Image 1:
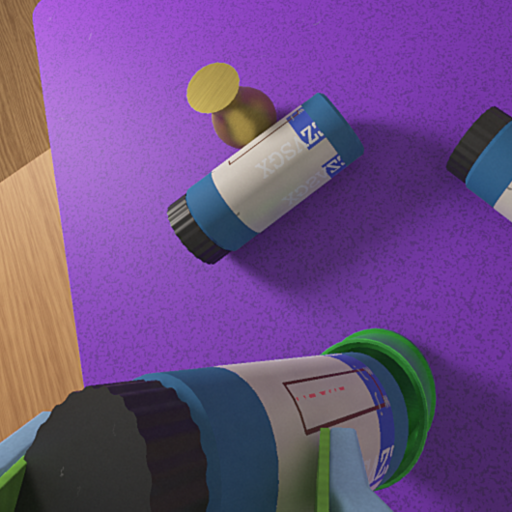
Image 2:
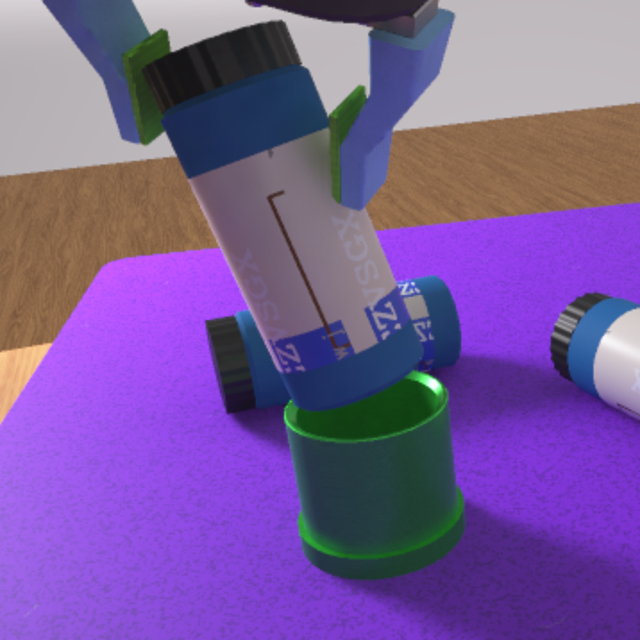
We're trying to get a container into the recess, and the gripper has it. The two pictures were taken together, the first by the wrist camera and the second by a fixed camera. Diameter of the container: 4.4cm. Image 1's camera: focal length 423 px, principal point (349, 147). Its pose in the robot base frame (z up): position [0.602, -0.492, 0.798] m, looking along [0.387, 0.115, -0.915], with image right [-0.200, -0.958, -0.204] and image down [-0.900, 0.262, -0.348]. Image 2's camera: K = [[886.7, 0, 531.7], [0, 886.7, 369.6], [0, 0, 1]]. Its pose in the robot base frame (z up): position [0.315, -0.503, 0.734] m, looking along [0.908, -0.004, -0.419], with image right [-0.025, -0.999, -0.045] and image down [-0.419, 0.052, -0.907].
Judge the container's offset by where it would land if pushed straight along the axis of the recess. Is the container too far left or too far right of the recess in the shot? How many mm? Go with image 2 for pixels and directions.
Left, 0.7 mm
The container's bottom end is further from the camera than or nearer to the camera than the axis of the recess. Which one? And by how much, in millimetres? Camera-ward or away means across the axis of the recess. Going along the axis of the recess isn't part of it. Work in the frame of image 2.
nearer, 0.1 mm
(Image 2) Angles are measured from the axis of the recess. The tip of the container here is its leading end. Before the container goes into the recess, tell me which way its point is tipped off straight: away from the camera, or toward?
Toward
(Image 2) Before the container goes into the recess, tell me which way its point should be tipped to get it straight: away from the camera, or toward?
Away
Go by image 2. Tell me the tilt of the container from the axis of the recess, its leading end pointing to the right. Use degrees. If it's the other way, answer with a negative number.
15
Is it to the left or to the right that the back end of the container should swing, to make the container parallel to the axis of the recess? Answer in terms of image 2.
right
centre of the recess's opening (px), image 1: (361, 410)
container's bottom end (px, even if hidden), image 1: (355, 416)
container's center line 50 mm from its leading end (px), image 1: (272, 446)
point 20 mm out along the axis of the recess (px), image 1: (350, 423)
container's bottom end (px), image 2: (361, 380)
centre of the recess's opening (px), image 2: (366, 401)
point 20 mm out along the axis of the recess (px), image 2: (359, 344)
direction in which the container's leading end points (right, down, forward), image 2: [0.33, 0.89, 0.32]
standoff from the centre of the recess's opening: 7.5 mm
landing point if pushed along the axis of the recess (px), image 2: (364, 401)
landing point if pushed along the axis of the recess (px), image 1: (359, 411)
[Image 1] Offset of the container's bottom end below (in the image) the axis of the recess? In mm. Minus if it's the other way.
0.4
